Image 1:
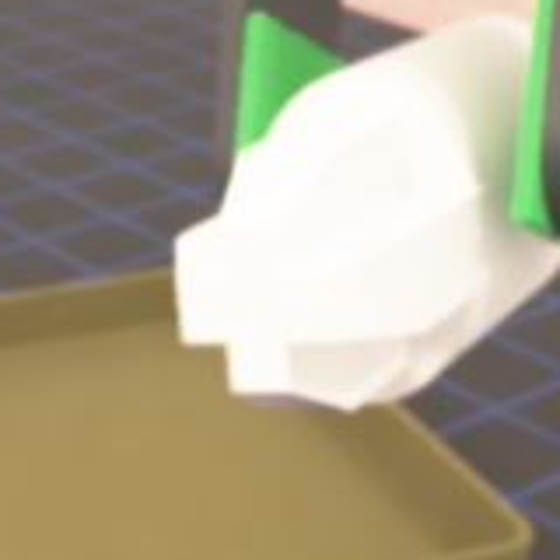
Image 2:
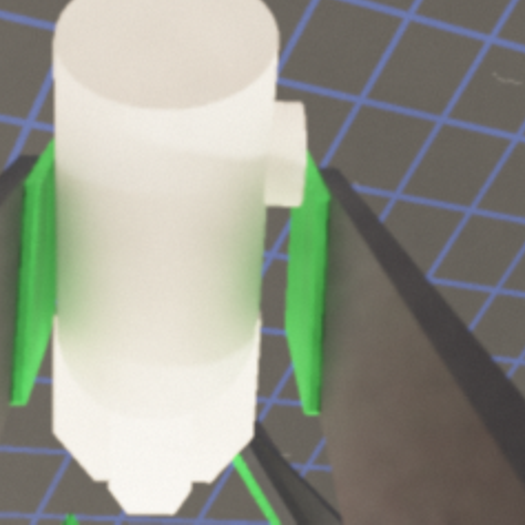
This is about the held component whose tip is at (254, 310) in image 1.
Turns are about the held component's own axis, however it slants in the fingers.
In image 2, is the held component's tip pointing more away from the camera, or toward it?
Away
